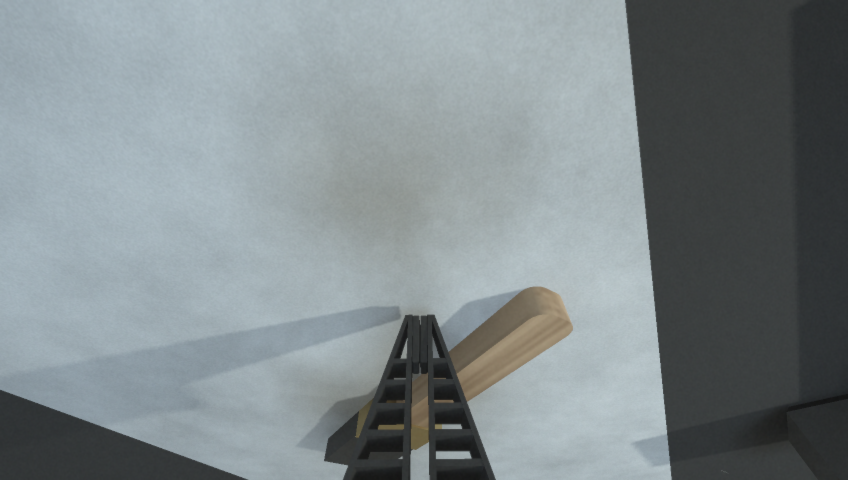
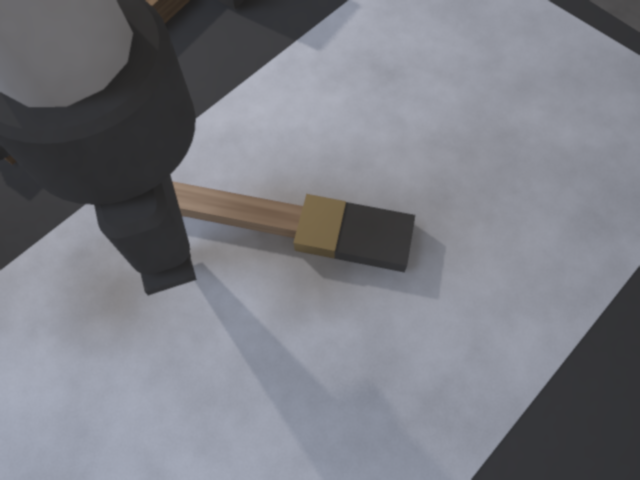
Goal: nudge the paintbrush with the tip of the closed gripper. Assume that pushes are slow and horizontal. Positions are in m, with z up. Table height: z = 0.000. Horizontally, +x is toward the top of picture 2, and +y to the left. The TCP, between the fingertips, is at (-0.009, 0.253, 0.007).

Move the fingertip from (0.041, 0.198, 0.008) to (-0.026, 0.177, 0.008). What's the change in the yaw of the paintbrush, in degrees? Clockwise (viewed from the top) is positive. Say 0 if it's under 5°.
-38
